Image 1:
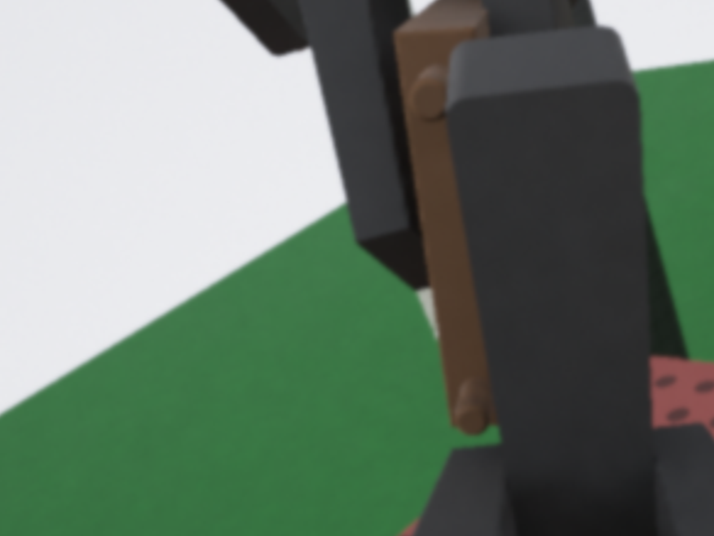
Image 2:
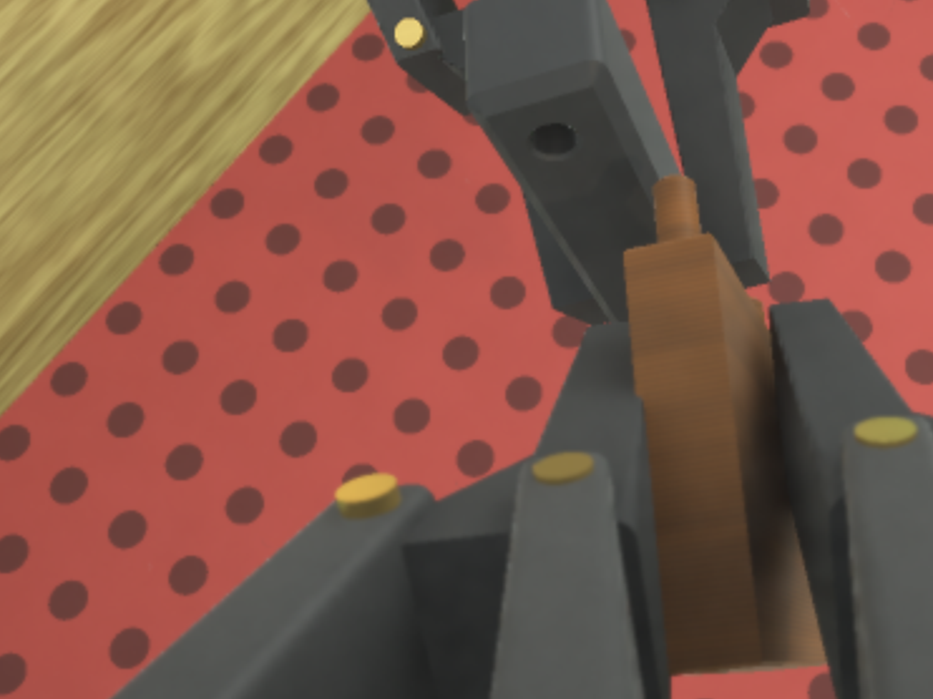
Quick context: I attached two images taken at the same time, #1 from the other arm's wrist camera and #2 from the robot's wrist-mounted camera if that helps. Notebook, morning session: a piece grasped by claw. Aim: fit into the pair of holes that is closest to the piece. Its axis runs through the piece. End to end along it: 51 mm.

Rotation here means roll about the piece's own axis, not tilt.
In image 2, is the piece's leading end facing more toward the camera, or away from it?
Away
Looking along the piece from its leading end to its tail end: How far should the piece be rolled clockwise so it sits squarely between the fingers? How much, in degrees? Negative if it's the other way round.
-11
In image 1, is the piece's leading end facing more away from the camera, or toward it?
Toward
